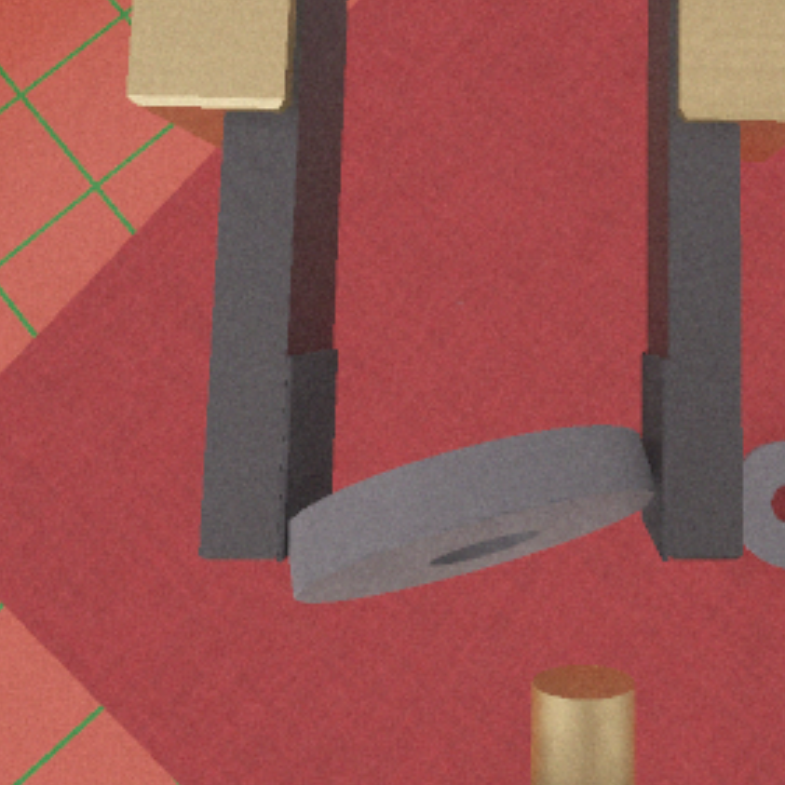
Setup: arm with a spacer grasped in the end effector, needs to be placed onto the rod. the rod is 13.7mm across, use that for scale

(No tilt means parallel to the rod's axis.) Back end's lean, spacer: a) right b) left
b

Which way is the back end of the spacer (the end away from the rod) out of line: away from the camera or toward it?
Away from the camera

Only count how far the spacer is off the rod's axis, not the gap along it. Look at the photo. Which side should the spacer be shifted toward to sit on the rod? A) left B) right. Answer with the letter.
B
